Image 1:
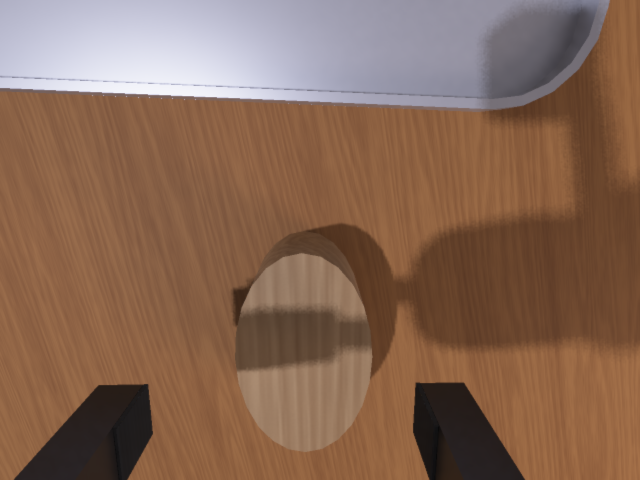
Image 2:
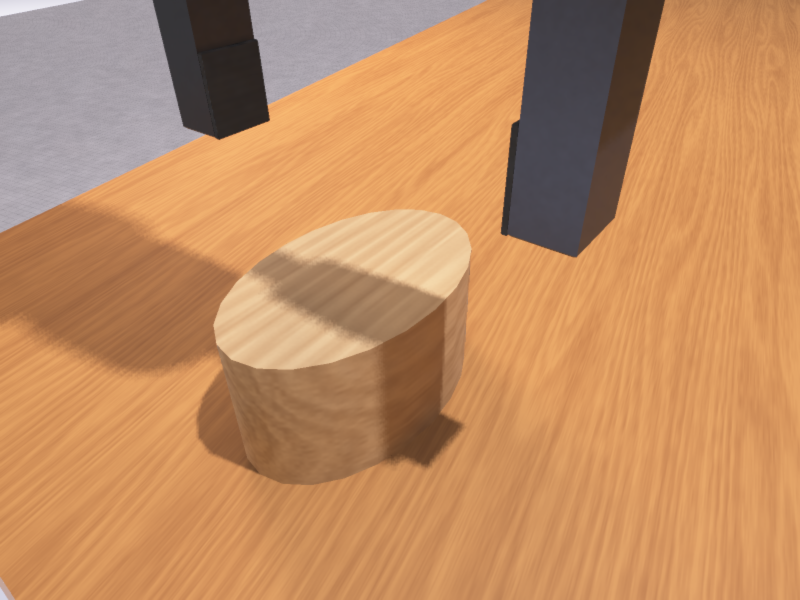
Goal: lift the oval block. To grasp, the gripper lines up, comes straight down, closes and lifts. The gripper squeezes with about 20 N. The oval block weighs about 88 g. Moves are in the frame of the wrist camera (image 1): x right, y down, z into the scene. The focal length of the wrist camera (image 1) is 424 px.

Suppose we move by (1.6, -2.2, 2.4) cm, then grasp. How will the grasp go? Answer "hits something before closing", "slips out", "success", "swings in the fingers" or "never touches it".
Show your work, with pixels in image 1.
Open fingertips: (220, 324) and (442, 323)
Their height above the table: 4.6 cm
Way in: clear.
Between the pads: nothing. They close 0.4 cm short of it.
Answer: never touches it
